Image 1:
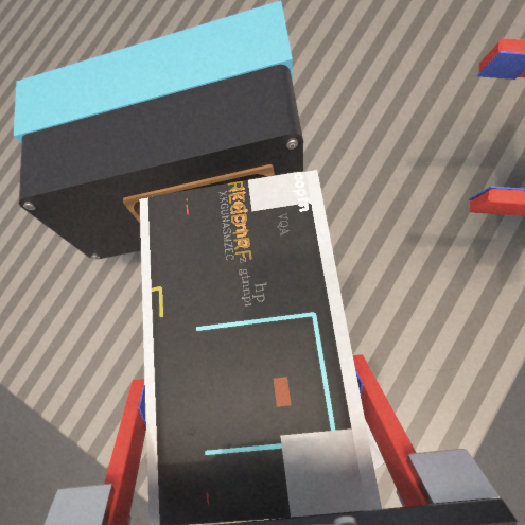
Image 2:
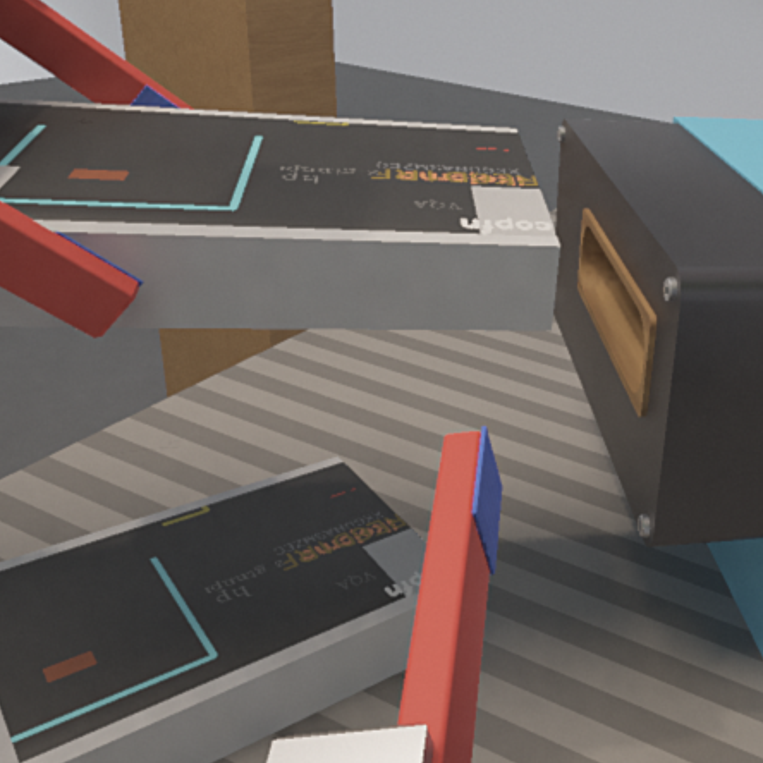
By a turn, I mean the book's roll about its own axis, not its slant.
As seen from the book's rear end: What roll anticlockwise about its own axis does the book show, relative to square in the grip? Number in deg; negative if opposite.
3

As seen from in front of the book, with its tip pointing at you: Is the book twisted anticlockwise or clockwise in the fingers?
clockwise
